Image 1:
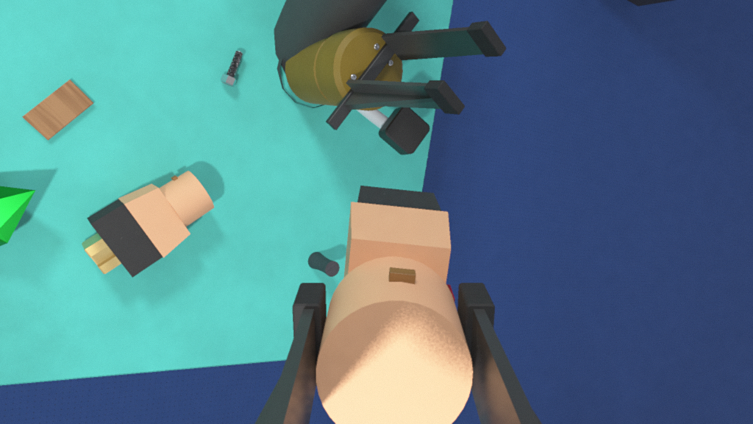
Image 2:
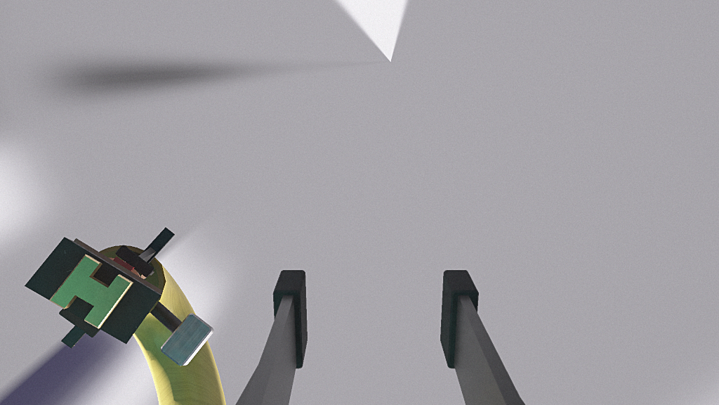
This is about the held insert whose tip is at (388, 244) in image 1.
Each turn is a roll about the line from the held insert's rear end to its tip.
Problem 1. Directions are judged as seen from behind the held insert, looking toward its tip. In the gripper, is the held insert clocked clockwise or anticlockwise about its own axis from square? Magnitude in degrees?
6° clockwise
